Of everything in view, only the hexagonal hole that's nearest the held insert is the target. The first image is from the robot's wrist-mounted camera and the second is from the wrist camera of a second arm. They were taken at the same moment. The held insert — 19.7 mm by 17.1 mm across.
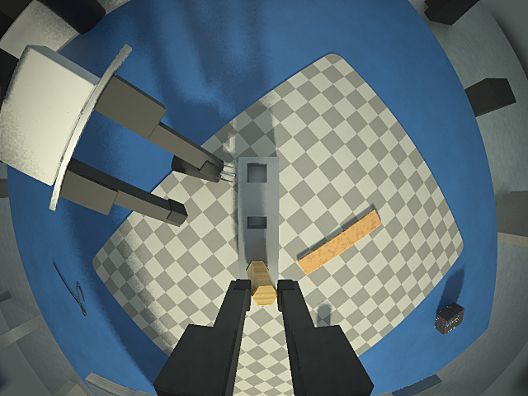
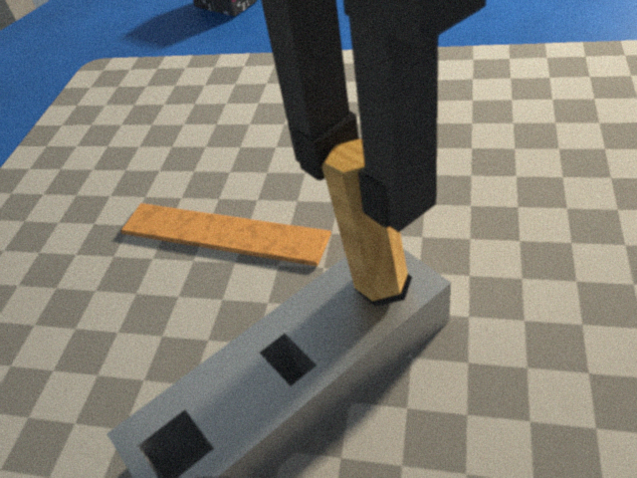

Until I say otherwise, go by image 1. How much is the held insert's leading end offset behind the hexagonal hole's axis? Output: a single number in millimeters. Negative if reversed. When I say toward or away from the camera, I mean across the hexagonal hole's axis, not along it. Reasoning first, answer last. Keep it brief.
Image 1: tip at (257, 269), hexagonal hole at (257, 269)
Image 2: tip at (381, 282), hexagonal hole at (383, 283)
Let g be the gap along the axis, d the offset away from image 1's camera, and s the offset to the right in image 1
s ≈ -0.1 mm
In image 1 it looks -0.4 mm out along the axis: 0.34 g + 0.94 d = -0.4
In image 2 it looks 0.4 mm out along the axis: 0.62 g + 0.44 d + 0.65 s = 0.4
Solving: g = 1.4 mm, d = -0.9 mm
Final answer: -0.9

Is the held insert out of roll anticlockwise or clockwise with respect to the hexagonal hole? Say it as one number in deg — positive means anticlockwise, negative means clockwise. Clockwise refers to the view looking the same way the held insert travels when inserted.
0

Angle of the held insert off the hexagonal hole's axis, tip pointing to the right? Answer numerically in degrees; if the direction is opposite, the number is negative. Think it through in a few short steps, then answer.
Tip at (257, 269)
50 mm back along its center line: (264, 292)
If it were straight, that would be at (254, 292)
The difference has a component of 9.5 px to the right
At about 1.42 px/mm, that's 9.5 / 1.42 = 6.7 mm
Its back end leans asin(6.7 / 50) = 8° that way, so its tip points to the left
Final answer: -8

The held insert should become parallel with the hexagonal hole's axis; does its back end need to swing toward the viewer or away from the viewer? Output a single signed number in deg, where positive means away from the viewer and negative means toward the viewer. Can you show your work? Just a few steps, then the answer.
If it were straight, the held insert would be seen about 20° from end-on
It's seen about 20° from end-on
Its back end leans 20 - 20 = 0°
Final answer: 0

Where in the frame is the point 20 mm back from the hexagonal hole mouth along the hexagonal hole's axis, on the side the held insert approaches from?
(256, 277)

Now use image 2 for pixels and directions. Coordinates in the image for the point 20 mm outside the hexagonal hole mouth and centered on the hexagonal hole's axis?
(380, 246)

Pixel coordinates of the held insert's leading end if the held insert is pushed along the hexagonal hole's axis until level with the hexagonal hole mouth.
(381, 284)

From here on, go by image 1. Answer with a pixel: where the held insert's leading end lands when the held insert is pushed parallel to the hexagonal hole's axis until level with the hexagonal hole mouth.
(257, 268)

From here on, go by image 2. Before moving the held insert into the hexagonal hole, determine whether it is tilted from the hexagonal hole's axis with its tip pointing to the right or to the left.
Right

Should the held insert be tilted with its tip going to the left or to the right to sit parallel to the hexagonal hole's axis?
Left
